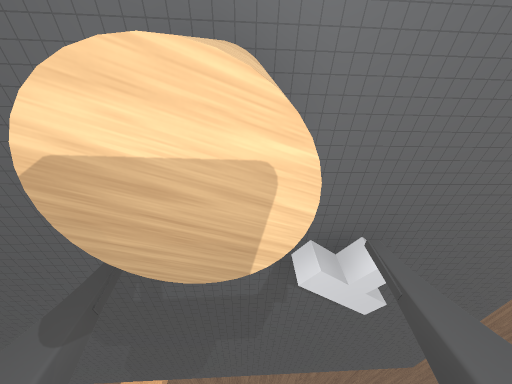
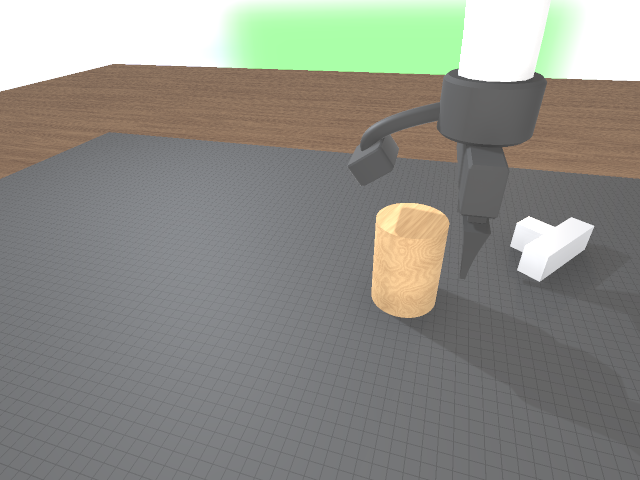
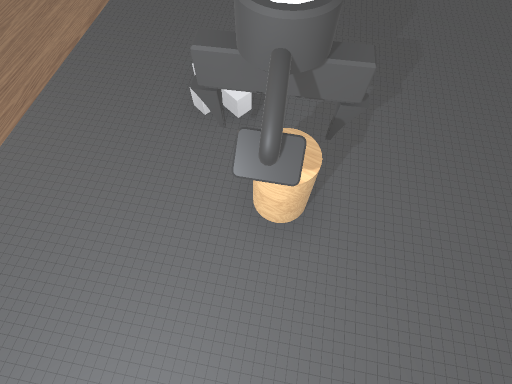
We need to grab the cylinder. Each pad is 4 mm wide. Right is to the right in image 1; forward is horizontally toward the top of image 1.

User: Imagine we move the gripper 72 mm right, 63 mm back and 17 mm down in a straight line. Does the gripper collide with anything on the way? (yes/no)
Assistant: no
